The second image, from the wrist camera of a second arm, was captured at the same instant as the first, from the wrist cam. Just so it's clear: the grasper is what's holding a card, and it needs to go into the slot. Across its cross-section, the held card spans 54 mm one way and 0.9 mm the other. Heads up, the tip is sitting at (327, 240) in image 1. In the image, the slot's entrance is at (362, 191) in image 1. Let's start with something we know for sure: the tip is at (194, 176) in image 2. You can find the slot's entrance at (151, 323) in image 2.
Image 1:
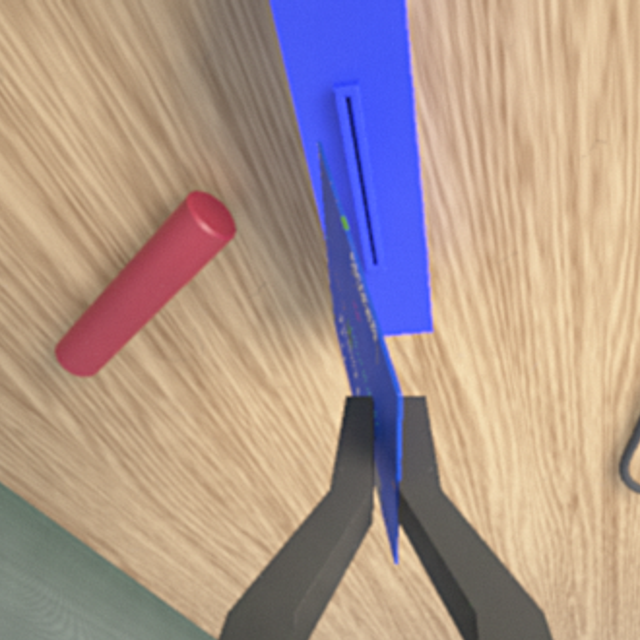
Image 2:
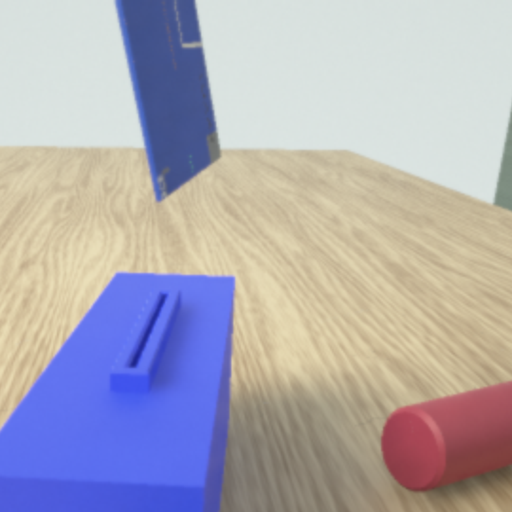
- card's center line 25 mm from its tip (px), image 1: (342, 296)
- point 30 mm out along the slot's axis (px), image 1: (360, 251)
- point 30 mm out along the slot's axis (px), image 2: (149, 164)
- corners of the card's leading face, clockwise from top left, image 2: (158, 201), (216, 159), (220, 158), (164, 200)
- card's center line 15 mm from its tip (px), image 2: (177, 85)
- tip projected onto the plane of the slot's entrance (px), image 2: (191, 330)
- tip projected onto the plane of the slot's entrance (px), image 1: (332, 184)
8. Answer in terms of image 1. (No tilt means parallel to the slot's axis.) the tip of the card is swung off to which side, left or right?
left
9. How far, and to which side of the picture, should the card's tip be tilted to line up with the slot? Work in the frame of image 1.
11.9° to the right
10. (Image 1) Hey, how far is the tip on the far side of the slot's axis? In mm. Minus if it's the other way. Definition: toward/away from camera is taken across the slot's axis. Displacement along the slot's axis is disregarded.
-1.4
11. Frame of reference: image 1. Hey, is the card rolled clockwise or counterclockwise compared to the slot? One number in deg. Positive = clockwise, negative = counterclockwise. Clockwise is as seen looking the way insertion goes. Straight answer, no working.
+7.2
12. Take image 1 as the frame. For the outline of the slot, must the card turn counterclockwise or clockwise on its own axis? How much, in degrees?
7.2° counterclockwise
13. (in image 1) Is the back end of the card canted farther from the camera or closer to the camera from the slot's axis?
closer
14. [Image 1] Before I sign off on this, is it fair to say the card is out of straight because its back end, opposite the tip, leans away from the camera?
No
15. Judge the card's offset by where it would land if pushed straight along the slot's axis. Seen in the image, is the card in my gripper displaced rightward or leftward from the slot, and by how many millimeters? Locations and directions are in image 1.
Leftward, 9.1 mm
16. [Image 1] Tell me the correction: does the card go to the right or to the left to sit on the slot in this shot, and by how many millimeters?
To the right, 9.1 millimeters
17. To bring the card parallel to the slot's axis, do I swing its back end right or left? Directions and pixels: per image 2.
right
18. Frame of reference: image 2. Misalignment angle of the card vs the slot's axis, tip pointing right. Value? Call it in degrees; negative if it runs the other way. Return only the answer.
+12.3
